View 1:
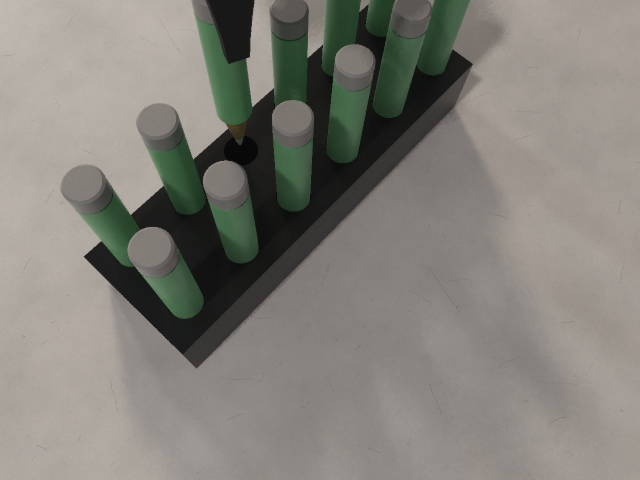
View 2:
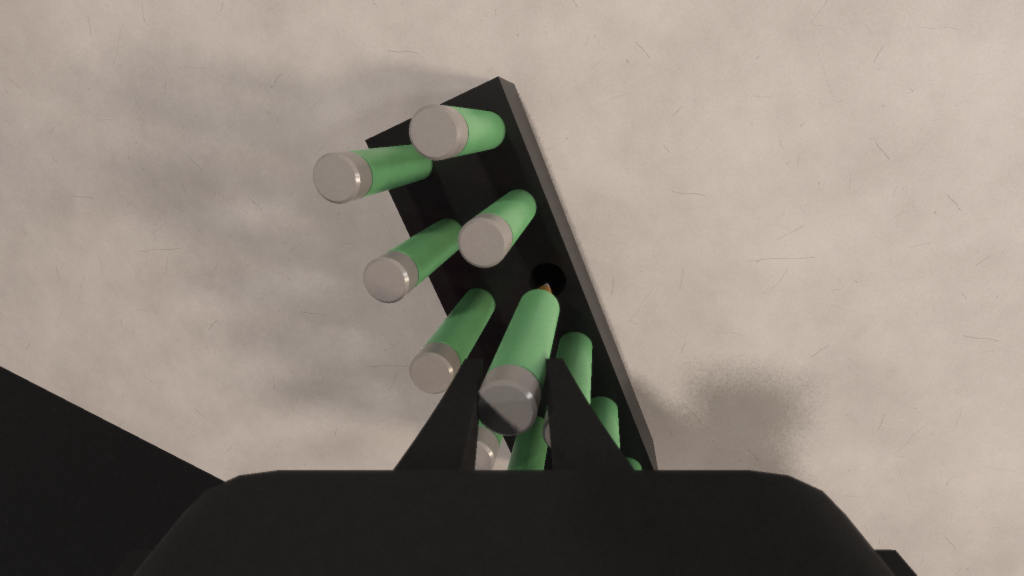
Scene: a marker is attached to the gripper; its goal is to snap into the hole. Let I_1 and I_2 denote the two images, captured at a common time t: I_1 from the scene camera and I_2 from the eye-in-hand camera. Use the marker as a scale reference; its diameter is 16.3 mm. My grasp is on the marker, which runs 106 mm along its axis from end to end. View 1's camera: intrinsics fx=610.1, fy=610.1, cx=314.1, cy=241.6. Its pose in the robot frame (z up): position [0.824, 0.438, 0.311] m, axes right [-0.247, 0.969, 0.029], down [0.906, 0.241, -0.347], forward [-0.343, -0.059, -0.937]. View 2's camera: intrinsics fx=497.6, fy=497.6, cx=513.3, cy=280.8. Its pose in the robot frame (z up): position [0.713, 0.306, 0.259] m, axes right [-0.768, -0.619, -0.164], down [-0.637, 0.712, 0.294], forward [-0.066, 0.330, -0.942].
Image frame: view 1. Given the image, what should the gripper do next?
It's lined up and straight, so guide it straight in.
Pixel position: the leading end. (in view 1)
(240, 143)
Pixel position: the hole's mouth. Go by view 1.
(241, 150)
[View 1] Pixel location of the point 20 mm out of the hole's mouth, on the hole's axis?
(237, 129)
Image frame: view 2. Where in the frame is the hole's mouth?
(547, 280)
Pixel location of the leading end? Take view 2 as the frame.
(546, 285)
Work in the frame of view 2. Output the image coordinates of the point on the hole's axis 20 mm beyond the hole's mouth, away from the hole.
(542, 294)
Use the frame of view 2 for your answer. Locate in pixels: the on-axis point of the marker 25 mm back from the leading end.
(540, 303)
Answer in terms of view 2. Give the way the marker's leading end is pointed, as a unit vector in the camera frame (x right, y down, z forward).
[0.16, -0.29, 0.94]
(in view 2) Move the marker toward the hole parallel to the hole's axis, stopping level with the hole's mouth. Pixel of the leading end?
(548, 281)
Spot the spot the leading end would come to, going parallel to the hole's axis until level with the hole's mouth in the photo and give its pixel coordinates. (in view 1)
(241, 149)
